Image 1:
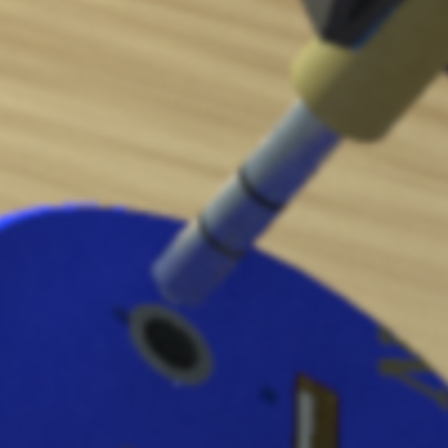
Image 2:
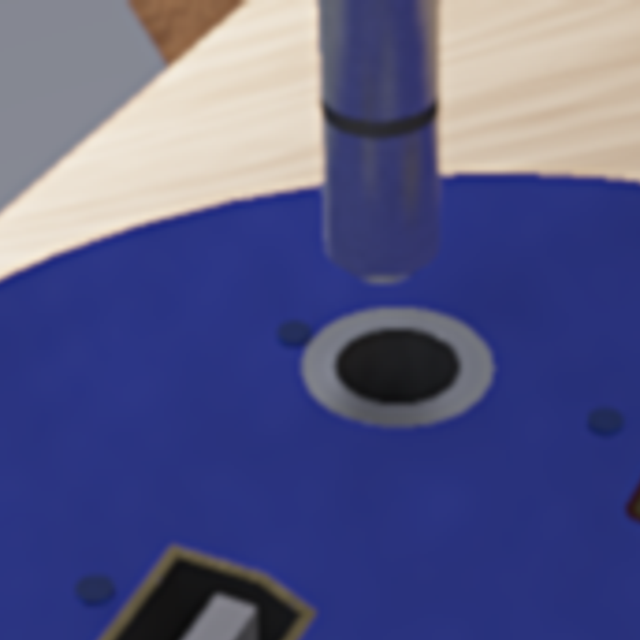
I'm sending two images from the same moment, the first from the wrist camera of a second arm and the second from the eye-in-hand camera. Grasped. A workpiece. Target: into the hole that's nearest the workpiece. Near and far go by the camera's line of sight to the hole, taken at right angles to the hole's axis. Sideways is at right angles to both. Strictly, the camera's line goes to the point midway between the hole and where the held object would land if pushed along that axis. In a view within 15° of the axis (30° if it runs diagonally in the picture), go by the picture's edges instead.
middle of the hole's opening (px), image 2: [397, 366]
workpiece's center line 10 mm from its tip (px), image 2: [379, 87]
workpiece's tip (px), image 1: [175, 289]
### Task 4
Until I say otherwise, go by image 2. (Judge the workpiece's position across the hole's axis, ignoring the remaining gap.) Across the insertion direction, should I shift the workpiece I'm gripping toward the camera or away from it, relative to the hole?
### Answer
I should shift it toward the camera.
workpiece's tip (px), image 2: [382, 259]
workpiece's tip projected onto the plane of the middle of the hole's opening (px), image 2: [382, 322]
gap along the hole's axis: 4.0 mm
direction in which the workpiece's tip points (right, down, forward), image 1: [-0.58, 0.64, 0.51]
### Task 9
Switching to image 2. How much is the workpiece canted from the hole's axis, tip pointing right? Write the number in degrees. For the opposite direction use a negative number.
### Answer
1
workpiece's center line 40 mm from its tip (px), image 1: [398, 32]
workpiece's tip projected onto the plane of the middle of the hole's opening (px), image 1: [153, 312]
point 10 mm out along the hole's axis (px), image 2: [399, 203]
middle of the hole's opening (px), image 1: [170, 344]
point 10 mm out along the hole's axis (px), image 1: [225, 284]
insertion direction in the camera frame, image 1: [-0.60, 0.63, 0.50]
